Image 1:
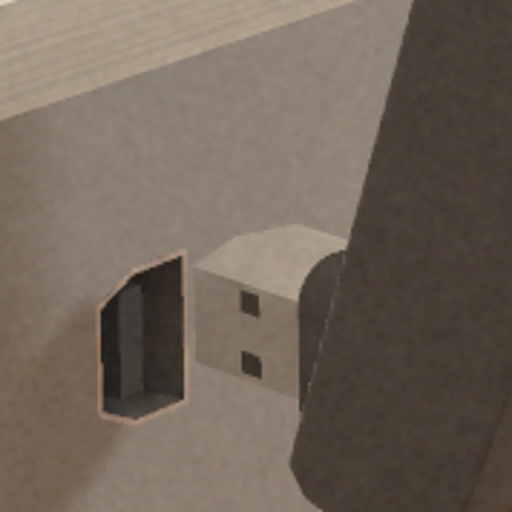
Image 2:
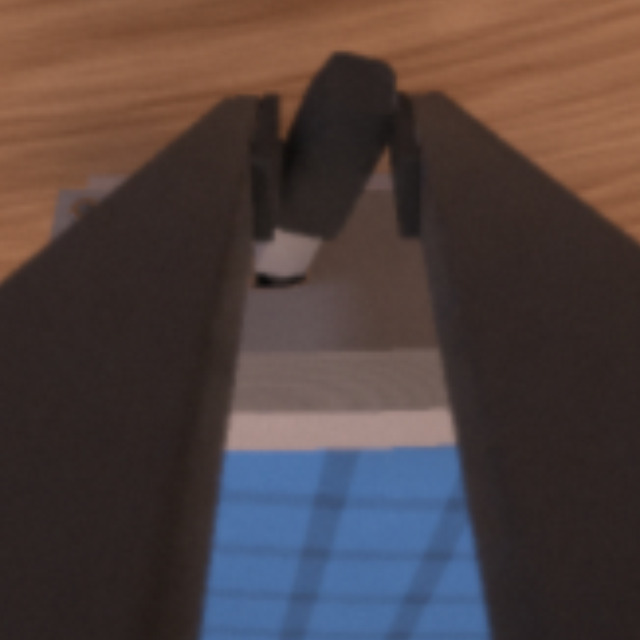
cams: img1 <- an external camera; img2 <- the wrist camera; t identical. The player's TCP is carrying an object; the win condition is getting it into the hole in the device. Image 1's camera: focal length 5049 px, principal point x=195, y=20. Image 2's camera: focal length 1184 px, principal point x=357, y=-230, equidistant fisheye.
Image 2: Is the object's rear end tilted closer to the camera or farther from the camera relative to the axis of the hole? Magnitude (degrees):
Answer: closer, 3.0 degrees
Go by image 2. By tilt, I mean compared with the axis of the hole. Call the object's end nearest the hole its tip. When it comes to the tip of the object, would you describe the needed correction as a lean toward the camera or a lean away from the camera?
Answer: Toward
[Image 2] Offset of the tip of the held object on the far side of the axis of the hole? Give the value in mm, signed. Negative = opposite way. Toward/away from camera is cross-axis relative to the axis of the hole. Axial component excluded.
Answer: -4
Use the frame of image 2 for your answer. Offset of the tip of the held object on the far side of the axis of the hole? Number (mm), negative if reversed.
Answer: -4
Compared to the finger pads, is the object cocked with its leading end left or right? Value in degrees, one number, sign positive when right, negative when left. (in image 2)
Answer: -19.2
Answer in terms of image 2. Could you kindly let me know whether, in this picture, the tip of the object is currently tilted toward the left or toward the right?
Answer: The tip is tilted toward the left.
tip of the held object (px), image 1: x=244, y=302
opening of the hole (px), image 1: x=142, y=343
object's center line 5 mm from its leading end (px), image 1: x=296, y=320
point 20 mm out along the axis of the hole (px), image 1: x=432, y=401
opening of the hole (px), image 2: x=279, y=266
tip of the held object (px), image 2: x=279, y=254
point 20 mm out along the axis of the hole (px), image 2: x=272, y=178
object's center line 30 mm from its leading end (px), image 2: x=345, y=119
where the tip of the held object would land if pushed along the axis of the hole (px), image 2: x=281, y=285
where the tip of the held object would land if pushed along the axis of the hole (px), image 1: x=137, y=281
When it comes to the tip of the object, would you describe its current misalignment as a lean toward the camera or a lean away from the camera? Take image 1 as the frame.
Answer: Away
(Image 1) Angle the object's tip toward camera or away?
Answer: toward
